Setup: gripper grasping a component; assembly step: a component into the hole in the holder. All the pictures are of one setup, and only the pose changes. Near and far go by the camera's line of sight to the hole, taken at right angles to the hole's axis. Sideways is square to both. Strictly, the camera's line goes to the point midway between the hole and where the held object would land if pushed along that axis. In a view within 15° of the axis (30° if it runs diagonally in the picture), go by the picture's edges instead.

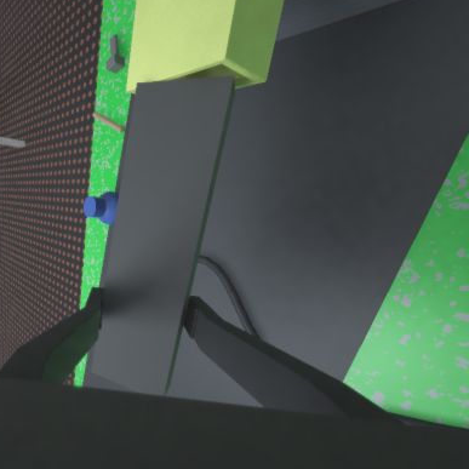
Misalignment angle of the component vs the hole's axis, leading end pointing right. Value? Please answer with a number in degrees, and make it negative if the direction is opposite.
2

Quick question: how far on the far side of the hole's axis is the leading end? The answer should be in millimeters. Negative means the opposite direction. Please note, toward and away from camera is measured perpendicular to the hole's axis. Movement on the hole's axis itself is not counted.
-2

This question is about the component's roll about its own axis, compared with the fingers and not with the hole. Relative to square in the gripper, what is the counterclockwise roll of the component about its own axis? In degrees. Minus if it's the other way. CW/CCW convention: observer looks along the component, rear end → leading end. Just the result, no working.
24

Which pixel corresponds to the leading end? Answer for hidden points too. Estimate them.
[185, 88]

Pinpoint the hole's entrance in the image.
[189, 87]

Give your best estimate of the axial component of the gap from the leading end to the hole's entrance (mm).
1 mm

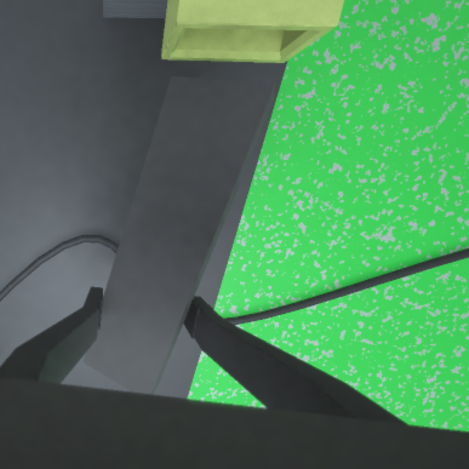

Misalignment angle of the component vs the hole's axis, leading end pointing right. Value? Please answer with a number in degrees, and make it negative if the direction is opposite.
11

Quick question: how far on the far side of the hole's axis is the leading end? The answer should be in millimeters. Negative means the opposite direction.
8

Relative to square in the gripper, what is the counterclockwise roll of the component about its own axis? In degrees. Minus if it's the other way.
27

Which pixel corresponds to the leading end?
[221, 88]

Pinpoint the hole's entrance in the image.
[236, 45]

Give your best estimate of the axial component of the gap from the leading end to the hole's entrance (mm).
11 mm

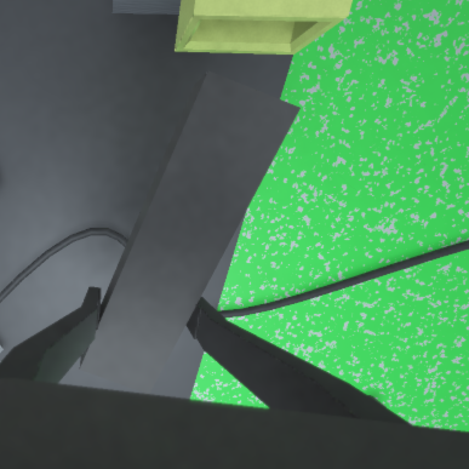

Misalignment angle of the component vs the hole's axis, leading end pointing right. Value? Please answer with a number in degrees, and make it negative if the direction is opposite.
16

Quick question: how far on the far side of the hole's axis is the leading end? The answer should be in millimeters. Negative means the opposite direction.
4

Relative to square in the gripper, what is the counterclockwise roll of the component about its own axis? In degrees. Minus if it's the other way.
-2

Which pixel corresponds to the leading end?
[243, 95]

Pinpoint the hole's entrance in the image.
[249, 37]

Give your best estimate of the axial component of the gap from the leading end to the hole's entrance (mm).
19 mm

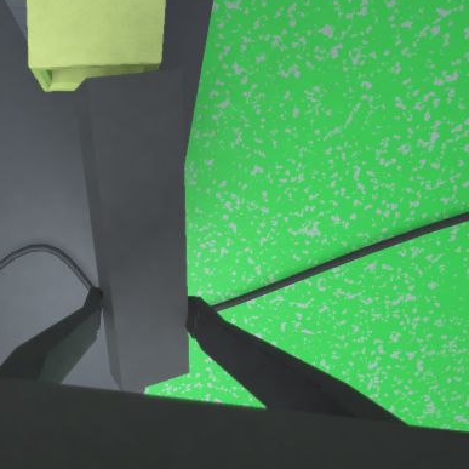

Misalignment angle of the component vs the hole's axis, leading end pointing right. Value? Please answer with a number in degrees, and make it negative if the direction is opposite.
-8

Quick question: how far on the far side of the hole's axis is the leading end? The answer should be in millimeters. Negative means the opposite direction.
-9

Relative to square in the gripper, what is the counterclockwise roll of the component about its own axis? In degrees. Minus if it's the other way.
-21

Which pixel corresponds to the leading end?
[125, 80]

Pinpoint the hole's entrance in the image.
[95, 79]

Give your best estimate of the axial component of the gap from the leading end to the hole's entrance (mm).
4 mm
